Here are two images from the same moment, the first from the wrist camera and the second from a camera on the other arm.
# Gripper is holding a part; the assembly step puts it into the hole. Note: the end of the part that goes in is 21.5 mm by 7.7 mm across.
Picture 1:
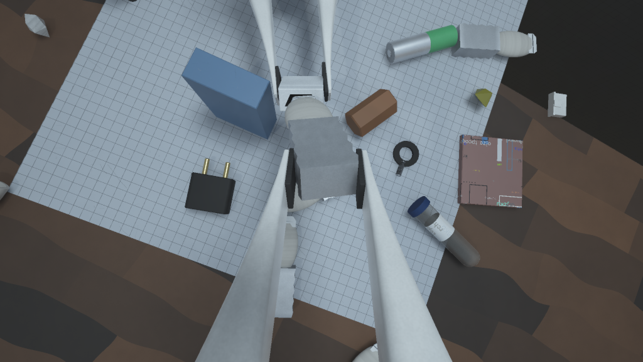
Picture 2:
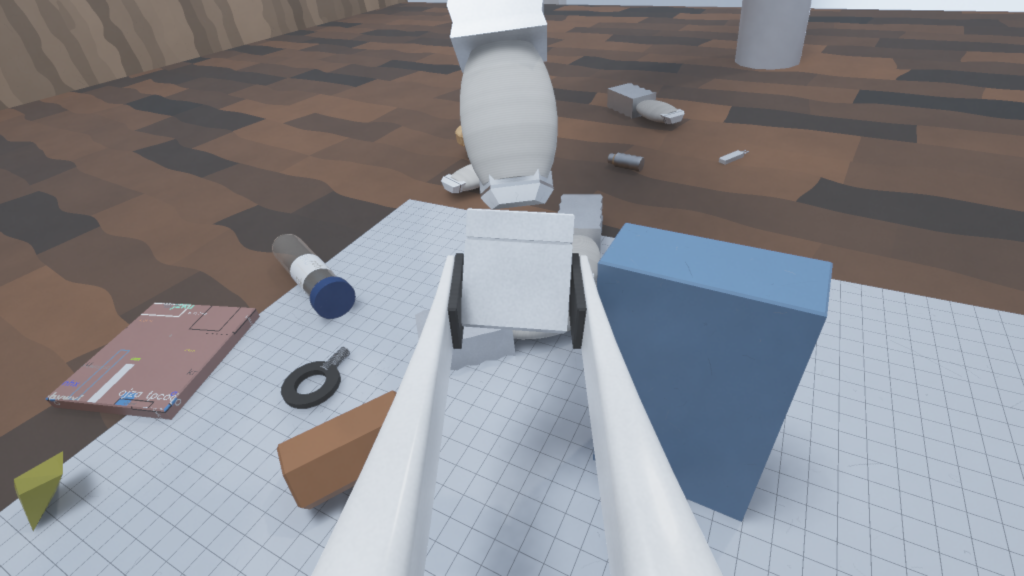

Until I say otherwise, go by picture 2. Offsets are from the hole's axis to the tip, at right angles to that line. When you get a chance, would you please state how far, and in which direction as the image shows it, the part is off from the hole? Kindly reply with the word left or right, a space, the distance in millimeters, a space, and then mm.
left 1.5 mm

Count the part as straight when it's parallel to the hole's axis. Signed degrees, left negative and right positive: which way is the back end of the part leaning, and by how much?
-9.4°

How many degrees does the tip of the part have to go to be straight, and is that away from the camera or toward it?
5.3°, away from the camera

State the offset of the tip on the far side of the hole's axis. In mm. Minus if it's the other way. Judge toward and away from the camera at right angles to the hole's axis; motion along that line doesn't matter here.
-1.0

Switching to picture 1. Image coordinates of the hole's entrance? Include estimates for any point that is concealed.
[301, 100]

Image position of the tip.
[303, 100]

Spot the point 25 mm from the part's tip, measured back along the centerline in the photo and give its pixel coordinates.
[308, 116]

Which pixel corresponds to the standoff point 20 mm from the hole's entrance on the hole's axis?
[299, 111]

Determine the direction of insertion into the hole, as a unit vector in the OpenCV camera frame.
[-0.01, -0.55, 0.84]

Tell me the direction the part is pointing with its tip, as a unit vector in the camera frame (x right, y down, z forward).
[-0.18, -0.60, 0.78]

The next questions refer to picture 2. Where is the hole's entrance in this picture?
[522, 214]

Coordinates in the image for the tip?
[517, 204]

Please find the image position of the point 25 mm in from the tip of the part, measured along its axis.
[508, 120]

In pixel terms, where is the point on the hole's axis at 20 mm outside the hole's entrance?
[526, 145]

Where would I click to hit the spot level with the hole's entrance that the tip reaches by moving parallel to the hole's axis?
[516, 214]

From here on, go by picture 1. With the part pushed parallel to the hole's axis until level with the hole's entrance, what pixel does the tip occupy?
[303, 98]

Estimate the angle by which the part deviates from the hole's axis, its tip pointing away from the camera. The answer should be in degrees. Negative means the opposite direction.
-2.8
